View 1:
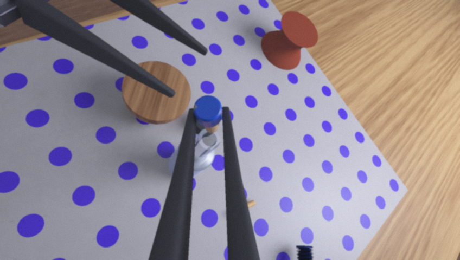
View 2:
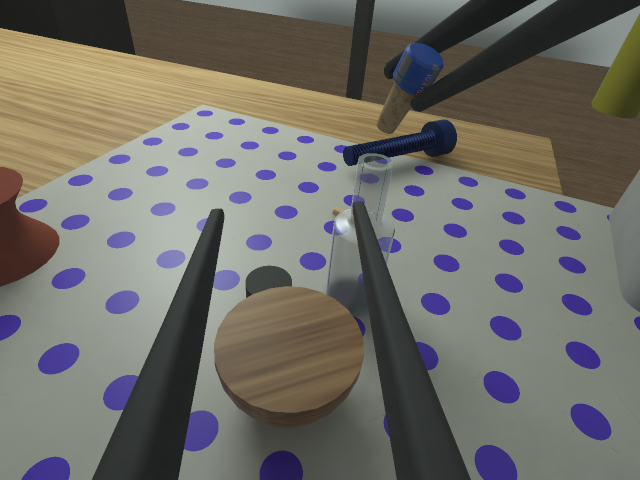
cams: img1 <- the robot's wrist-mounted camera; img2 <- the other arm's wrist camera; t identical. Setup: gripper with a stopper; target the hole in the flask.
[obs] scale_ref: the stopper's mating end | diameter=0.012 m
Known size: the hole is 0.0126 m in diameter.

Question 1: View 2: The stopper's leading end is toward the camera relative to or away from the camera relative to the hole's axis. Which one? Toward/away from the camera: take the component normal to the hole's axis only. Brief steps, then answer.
View 2: tip at (385, 126), hole at (375, 161)
View 1: tip at (211, 126), hole at (209, 138)
Let g be the gap along the axis, d the offset away from view 2's camera, and s the offset to the right in view 2
s ≈ 1.6 mm
In view 2 it looks 16.6 mm out along the axis: 0.89 g + 0.46 d = 16.6
In view 1 it looks -5.0 mm across the axis (right is positive): 1.0 d - 0.03 s = -5.0
Solving: g = 21.2 mm, d = -5.0 mm
So: Toward
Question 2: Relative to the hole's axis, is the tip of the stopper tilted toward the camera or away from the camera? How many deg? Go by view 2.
Away, 13°
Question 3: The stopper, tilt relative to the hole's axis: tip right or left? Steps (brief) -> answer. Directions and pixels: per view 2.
Tip at (385, 126)
30 mm back along its center line: (416, 71)
If it were straight, that would be at (397, 59)
The difference has a component of 20.6 px right
At about 2.41 px/mm, that's 20.6 / 2.41 = 8.5 mm
Its back end leans asin(8.5 / 30) = 16° that way, so its tip points left
So: Left
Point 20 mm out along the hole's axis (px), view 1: (217, 130)
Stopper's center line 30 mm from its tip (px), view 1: (208, 112)
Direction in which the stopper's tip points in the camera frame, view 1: [0.00, 0.29, 0.96]
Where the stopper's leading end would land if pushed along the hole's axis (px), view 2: (378, 166)
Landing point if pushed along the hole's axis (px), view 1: (203, 135)
